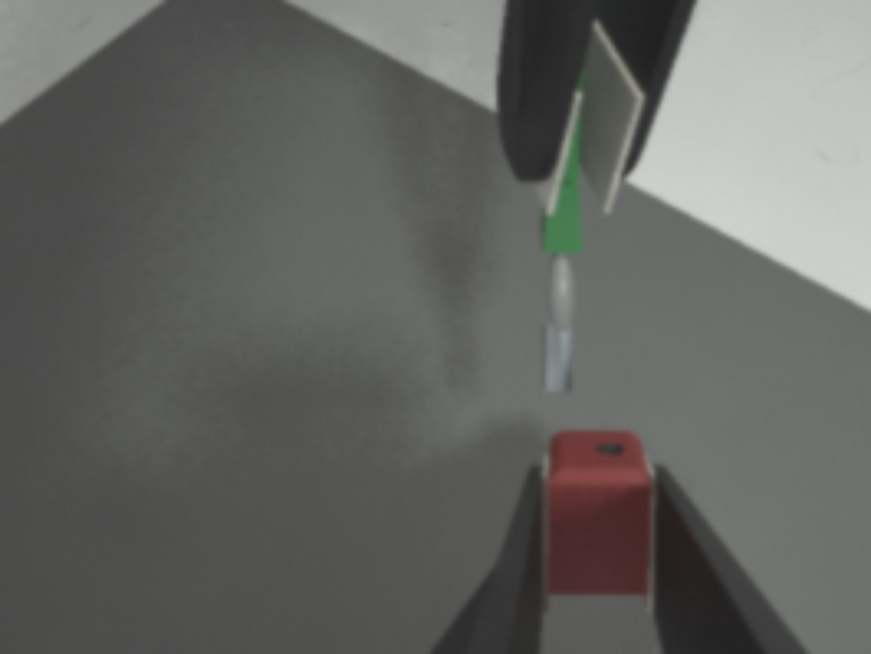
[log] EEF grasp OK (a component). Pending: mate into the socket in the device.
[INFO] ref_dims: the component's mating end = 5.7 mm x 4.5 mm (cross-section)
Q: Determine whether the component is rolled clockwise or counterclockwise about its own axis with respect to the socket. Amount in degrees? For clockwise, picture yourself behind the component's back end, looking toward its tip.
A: Unclear from this view: somewhere between 16° clockwise and 27° counterclockwise. I'd look again from closer, or from another side.
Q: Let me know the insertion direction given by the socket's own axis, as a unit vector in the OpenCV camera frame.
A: [0.00, 0.95, 0.31]
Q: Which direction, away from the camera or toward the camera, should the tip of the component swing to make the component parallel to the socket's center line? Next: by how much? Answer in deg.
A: 0°
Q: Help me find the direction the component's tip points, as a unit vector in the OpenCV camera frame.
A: [0.00, 0.95, 0.31]
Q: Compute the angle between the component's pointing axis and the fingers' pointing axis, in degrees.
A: 35
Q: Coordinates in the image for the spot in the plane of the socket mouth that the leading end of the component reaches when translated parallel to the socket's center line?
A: (560, 463)
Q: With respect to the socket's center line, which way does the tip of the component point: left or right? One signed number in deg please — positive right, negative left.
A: 0
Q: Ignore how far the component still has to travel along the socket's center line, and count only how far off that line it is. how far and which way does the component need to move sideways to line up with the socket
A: 8.6 mm right
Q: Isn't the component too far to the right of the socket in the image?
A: No
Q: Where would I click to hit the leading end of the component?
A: (560, 387)
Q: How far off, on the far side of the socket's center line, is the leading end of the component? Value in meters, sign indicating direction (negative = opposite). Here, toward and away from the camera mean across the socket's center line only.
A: -0.0073
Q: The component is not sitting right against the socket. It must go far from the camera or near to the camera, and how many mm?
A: Far from the camera, by 7.3 mm.
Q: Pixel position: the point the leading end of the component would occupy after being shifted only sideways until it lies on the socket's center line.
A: (613, 376)
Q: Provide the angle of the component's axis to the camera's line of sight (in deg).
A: 75
